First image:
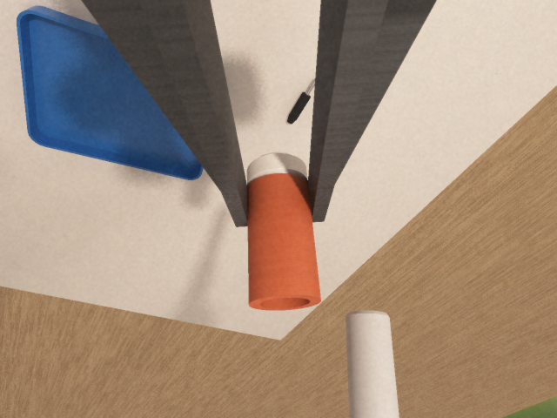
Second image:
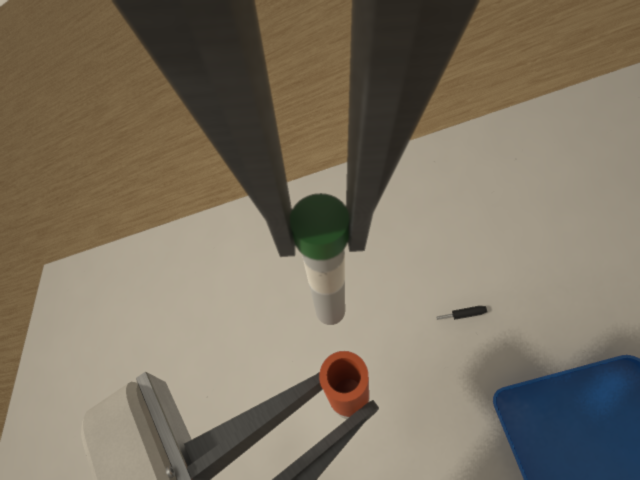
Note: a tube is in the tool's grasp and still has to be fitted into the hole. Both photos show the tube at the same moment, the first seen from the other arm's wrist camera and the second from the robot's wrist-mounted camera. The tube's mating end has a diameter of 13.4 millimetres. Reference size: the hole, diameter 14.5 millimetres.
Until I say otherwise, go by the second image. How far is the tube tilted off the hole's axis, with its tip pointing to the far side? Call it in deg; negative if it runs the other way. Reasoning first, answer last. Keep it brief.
If it were straight, the tube would be seen about 23° from end-on
It's seen about 17° from end-on
Its rear end leans 23 - 17 = 6° to the near side, so its tip points to the far side
=> +6
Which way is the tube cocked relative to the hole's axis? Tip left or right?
Left
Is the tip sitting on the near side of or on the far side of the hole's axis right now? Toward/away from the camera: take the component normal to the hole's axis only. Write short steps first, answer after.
The second image: tip at [330, 311], hole at [343, 375]
The first image: tip at [367, 314], hole at [285, 303]
Let g be the gap along the axis, d the offset away from the second image's camera, and s the offset to the right in the second image
s ≈ 0.9 mm
In the second image it looks 28.0 mm out along the axis: 0.25 g + 0.97 d - 0.01 s = 28.0
In the first image it looks 4.8 mm out along the axis: 0.98 g + 0.08 d + 0.18 s = 4.8
Solving: g = 2.4 mm, d = 28.2 mm
=> Far side
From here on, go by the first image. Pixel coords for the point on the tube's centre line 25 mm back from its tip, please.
[373, 406]
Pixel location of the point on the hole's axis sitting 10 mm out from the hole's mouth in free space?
[287, 340]
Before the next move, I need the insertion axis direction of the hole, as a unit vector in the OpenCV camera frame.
[-0.05, -0.89, 0.46]
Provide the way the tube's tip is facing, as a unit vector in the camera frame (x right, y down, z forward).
[0.05, -0.88, 0.47]
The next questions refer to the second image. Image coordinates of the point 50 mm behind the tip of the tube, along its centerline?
[325, 266]
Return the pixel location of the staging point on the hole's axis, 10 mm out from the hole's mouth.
[342, 368]
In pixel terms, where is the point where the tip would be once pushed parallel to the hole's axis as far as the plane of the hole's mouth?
[331, 313]
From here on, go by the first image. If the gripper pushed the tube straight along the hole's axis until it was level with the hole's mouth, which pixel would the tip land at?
[365, 306]
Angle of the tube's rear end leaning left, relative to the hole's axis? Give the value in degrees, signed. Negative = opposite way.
+6
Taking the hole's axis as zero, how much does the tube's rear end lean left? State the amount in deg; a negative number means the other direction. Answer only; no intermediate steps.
+6
